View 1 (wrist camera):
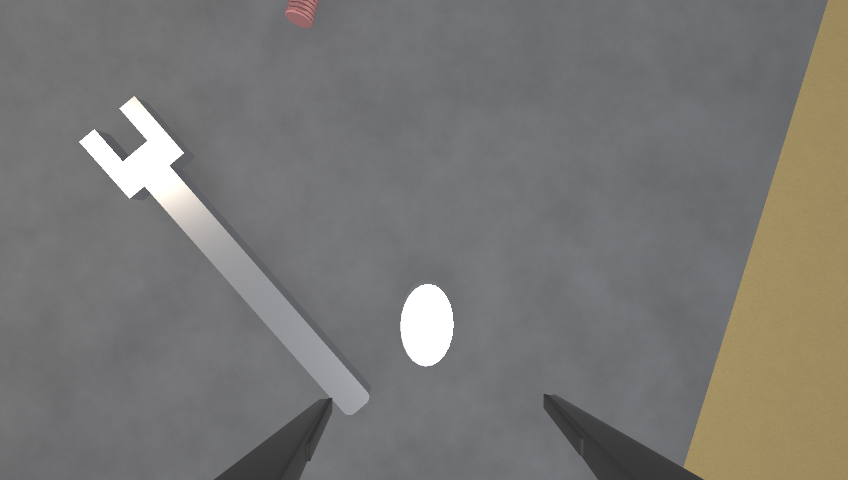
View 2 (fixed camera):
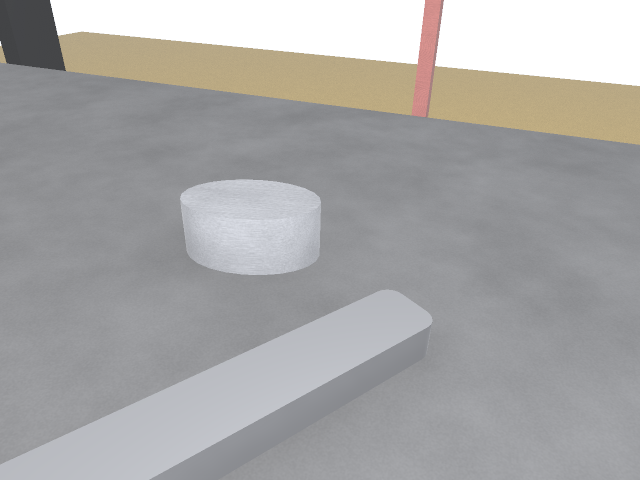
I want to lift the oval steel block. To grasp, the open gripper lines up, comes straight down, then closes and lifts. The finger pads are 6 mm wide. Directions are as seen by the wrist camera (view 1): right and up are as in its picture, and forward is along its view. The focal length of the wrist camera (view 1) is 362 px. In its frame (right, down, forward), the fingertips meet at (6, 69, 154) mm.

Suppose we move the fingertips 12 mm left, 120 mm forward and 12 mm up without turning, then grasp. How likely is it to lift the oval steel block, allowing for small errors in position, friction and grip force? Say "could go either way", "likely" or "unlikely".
likely

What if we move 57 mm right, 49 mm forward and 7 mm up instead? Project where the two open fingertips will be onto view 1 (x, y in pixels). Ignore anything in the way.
(457, 352) and (615, 350)

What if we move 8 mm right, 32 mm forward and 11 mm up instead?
(364, 354) and (538, 351)

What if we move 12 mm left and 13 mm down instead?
(304, 435) and (515, 430)

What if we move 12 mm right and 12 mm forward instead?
(365, 392) and (559, 388)

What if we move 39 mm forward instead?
(351, 371) and (519, 368)

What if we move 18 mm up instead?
(332, 361) and (543, 358)

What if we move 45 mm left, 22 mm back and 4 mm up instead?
(190, 422) and (439, 417)

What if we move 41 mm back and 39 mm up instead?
(298, 339) and (586, 336)
